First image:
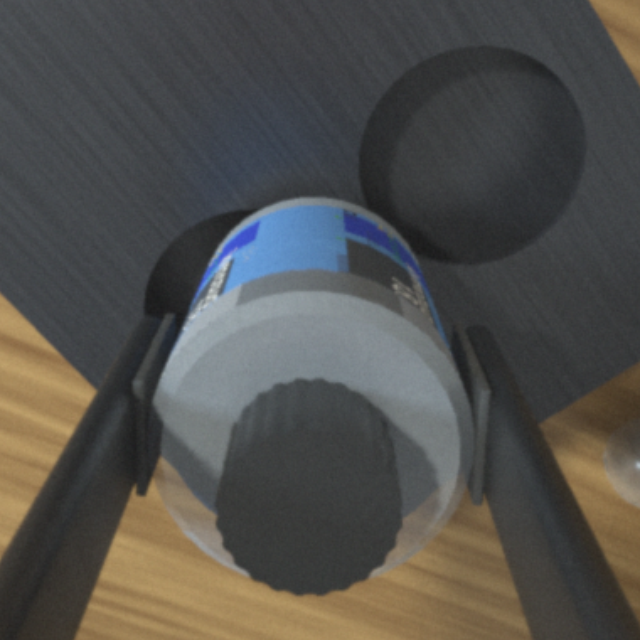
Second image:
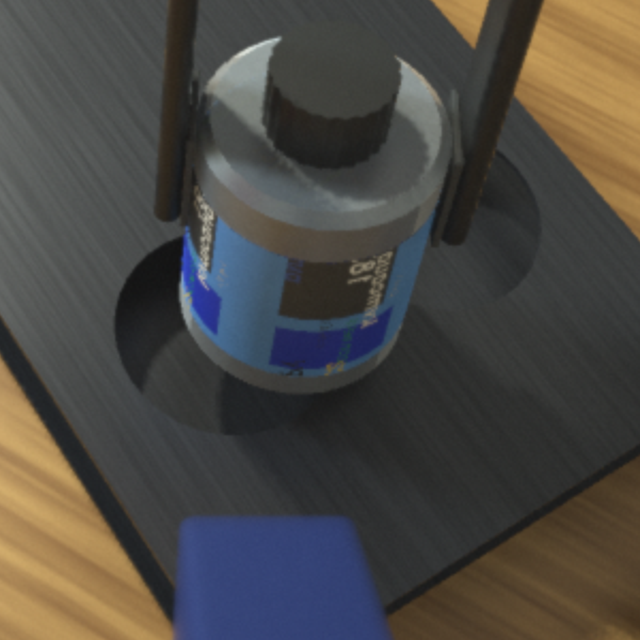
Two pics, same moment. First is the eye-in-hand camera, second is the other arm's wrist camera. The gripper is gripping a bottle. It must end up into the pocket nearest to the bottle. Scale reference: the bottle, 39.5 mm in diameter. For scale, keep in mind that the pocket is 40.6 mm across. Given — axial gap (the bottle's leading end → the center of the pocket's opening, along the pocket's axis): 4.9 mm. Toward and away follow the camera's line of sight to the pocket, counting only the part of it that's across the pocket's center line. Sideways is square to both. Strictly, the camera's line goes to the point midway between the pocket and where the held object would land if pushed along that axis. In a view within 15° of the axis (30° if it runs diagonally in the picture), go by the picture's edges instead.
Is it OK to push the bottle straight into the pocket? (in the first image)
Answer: No. Swing the bottle's tail end 4 degrees right and 7 degrees farther from the camera, pivoting on its leading end. Move the bottle 10.9 mm left and 3.5 mm farther from the camera. Then guide it straight in.
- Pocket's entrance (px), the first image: [254, 311]
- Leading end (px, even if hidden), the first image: [314, 302]
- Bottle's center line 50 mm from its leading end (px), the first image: [310, 447]
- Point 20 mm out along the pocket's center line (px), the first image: [254, 369]
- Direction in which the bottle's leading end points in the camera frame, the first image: [0.01, -0.22, 0.98]
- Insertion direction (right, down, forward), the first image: [-0.06, -0.34, 0.94]
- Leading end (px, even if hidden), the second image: [289, 303]
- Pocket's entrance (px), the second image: [225, 329]
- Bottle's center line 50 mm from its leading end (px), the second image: [323, 126]
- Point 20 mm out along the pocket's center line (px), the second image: [242, 279]
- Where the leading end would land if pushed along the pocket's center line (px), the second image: [285, 315]
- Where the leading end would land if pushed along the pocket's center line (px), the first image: [312, 290]
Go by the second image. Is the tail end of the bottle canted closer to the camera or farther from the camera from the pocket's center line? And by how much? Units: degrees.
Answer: Farther, 6 degrees
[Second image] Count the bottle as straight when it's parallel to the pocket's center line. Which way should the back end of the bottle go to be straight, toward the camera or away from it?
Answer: Toward the camera, by 6°.
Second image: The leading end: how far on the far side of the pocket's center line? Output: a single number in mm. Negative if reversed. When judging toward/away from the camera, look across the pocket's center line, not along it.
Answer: 7.0
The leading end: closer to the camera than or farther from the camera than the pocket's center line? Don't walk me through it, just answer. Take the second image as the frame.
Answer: Farther
